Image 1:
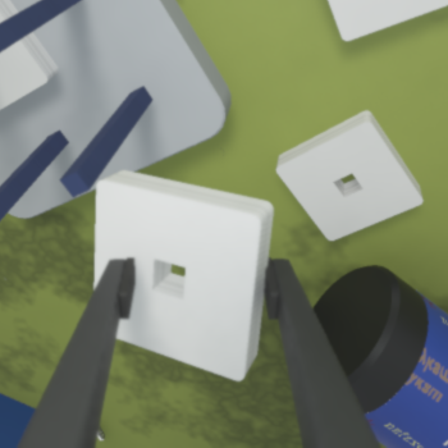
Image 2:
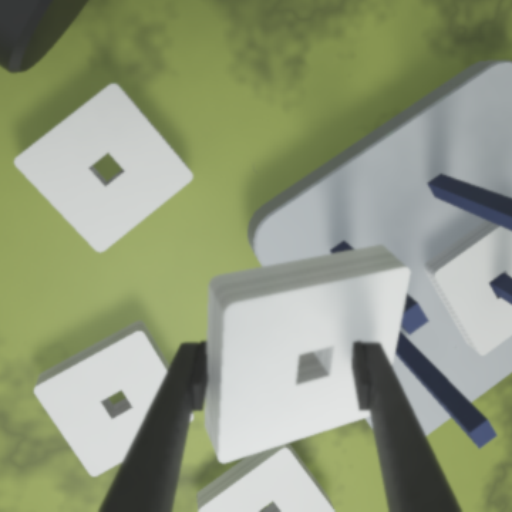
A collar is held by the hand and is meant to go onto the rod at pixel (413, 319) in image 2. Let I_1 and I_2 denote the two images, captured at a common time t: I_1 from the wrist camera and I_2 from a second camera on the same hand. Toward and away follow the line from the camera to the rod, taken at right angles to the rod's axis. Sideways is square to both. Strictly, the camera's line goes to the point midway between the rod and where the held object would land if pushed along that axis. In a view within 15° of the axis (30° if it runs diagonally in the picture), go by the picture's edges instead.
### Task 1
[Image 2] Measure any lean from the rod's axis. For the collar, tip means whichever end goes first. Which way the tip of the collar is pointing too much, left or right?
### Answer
It points too much to the left.
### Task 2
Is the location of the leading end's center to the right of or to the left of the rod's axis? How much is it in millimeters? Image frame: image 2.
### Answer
37 mm left
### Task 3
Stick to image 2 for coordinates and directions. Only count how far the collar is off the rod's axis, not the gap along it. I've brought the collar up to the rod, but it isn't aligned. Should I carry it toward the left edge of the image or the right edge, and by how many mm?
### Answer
The right edge, 37 mm
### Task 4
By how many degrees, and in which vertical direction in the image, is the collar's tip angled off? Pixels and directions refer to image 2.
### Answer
15° up
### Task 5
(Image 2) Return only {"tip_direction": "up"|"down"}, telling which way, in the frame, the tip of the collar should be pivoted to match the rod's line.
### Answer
{"tip_direction": "down"}
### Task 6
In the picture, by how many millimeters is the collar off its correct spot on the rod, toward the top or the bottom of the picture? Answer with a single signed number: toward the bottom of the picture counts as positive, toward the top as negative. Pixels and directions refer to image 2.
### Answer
-7 mm
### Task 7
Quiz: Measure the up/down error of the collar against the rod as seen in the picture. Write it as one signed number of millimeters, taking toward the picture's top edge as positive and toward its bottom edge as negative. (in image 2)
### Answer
+7 mm
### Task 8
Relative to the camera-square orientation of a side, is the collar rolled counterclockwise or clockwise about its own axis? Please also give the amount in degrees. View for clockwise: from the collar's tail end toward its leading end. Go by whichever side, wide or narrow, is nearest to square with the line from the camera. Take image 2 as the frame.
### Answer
31 degrees clockwise
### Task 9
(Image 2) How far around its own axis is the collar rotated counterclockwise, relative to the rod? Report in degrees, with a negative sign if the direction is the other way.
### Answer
-31
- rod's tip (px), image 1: (74, 185)
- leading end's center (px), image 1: (186, 262)
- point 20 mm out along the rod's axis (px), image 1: (41, 228)
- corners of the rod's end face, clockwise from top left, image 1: (59, 180), (76, 172), (89, 190), (72, 197)
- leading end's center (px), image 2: (295, 336)
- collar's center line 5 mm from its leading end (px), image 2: (305, 351)
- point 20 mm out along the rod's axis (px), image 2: (450, 352)
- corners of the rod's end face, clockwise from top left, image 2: (398, 316), (418, 302), (429, 321), (409, 335)
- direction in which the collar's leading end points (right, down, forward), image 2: [-0.42, -0.41, 0.81]
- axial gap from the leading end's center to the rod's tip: 17 mm
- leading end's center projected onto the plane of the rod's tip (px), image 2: (278, 307)
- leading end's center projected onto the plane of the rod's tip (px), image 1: (201, 221)
